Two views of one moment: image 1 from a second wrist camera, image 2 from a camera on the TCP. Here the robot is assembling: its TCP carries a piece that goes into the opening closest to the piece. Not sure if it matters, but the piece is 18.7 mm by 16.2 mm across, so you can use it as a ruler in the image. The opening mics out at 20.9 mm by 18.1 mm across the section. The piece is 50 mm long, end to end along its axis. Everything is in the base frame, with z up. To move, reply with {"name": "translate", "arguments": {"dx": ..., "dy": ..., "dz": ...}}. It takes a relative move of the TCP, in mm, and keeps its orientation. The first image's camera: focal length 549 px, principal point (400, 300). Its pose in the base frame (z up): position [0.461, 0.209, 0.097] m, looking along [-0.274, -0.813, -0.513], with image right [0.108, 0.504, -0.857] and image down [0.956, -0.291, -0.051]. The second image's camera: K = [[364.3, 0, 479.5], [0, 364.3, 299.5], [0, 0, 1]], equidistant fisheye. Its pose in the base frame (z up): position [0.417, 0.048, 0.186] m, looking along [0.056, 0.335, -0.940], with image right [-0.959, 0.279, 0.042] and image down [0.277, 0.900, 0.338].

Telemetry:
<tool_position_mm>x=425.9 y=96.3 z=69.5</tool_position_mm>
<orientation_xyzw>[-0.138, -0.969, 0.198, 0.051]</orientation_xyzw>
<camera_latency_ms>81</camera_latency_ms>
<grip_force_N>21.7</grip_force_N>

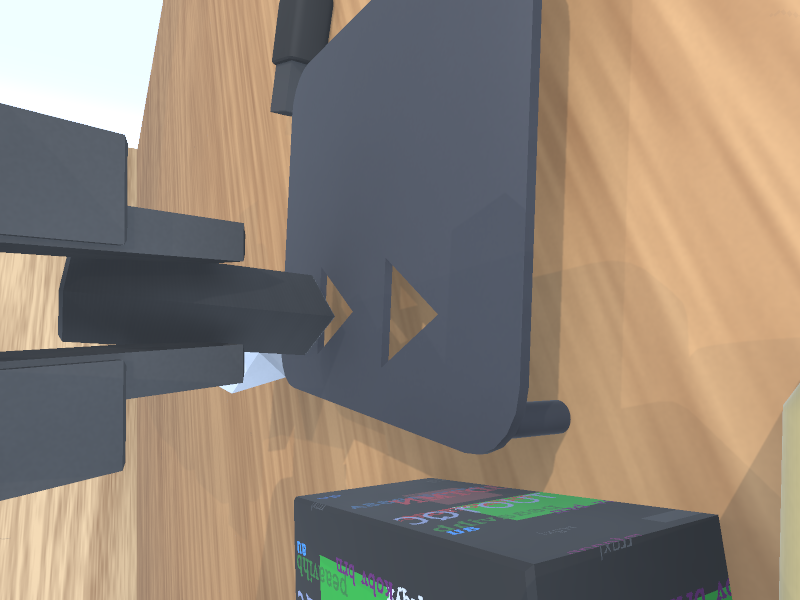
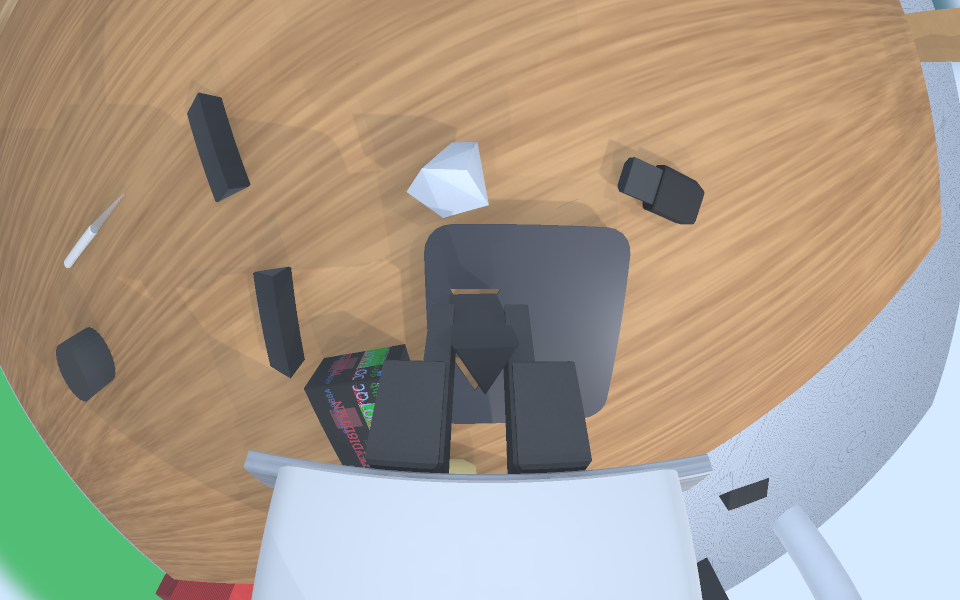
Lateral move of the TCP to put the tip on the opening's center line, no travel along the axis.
{"name": "translate", "arguments": {"dx": -1.3, "dy": -0.1, "dz": 0.0}}
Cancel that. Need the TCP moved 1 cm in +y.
{"name": "translate", "arguments": {"dx": 0.0, "dy": 10.0, "dz": 0.0}}
